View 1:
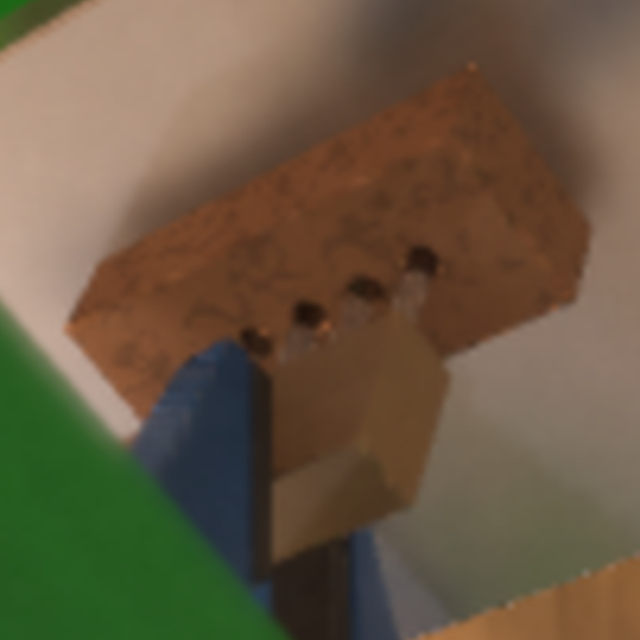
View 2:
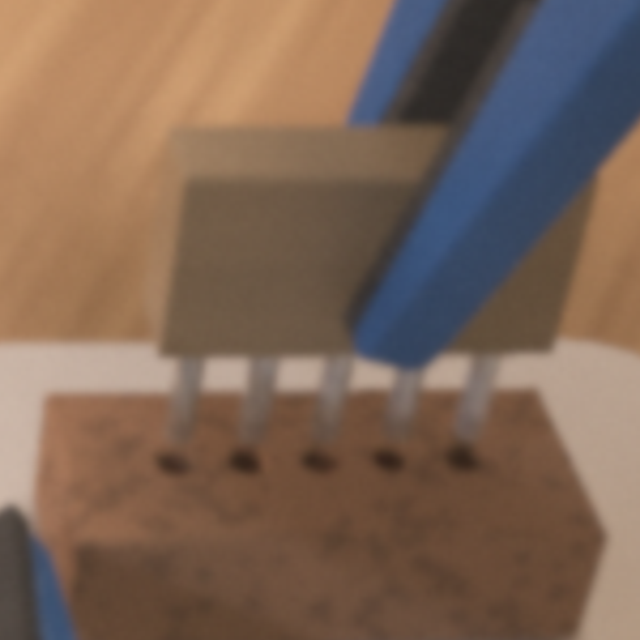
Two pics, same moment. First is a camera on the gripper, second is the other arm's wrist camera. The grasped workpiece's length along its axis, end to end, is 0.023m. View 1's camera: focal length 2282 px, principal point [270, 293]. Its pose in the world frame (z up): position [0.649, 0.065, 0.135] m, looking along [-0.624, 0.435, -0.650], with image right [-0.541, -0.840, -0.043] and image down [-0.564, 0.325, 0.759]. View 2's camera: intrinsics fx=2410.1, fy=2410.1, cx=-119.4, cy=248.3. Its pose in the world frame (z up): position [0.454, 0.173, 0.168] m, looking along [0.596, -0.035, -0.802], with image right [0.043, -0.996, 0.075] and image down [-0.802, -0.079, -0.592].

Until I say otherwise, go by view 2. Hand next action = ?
It's lined up and straight, so slide it straight in.
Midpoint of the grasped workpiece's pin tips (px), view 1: [301, 336]
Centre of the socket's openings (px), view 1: [309, 318]
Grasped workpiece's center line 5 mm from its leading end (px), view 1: [285, 377]
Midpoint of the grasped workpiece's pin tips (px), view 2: [324, 433]
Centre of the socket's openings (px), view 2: [319, 458]
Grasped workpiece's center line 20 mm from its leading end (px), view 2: [373, 193]
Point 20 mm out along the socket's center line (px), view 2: [368, 222]
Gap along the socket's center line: 2.3 mm
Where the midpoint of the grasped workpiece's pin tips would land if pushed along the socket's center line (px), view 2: [318, 458]
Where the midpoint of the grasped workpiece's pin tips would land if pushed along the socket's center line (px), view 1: [308, 318]
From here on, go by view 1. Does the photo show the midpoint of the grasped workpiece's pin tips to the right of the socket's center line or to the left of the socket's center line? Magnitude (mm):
0.0 mm
